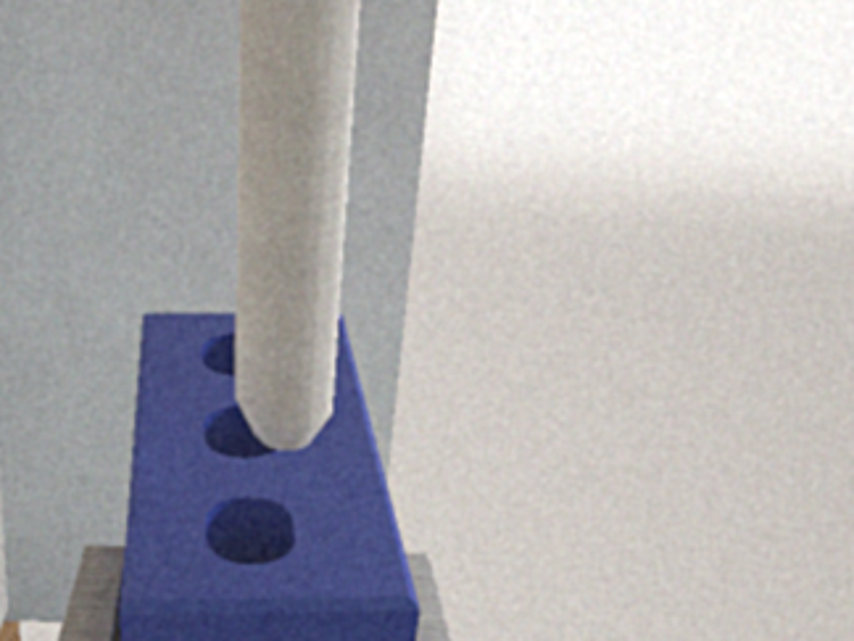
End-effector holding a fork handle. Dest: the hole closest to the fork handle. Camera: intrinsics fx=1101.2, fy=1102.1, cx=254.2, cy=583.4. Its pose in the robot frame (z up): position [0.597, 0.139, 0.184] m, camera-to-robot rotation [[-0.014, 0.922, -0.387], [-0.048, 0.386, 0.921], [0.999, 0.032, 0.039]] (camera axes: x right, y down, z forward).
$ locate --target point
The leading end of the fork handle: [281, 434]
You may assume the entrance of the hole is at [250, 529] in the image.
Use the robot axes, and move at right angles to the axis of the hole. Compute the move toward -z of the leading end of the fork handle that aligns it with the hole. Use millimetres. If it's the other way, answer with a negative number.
3

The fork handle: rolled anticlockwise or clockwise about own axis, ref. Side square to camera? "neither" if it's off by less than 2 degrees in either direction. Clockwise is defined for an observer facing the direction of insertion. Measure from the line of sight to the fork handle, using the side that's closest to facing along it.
anticlockwise

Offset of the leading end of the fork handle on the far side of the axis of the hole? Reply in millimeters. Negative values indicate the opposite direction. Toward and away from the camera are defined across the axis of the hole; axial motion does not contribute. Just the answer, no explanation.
2

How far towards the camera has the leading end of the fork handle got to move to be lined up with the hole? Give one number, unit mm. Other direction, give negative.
2

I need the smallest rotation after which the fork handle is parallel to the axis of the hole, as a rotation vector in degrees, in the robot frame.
[0, 0, 2]

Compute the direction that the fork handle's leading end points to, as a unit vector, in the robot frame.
[0.52, 0.86, 0.03]

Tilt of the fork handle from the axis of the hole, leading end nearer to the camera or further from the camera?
nearer

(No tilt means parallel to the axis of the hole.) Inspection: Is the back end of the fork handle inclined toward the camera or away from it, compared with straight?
The back end is inclined 2° away from the camera.

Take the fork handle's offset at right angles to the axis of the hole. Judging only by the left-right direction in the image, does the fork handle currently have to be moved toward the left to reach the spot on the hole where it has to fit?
Yes

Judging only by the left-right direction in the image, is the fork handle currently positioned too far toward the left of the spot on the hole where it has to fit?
No

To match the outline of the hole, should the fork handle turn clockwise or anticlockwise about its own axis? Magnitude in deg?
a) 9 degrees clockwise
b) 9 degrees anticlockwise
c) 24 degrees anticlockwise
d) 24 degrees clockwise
d

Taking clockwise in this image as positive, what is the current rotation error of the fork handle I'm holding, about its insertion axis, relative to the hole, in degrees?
-24°
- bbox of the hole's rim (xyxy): [205, 496, 294, 564]
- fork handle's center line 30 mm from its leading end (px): [292, 155]
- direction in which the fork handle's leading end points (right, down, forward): [-0.02, 0.81, 0.59]
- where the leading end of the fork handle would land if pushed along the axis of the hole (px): [277, 520]
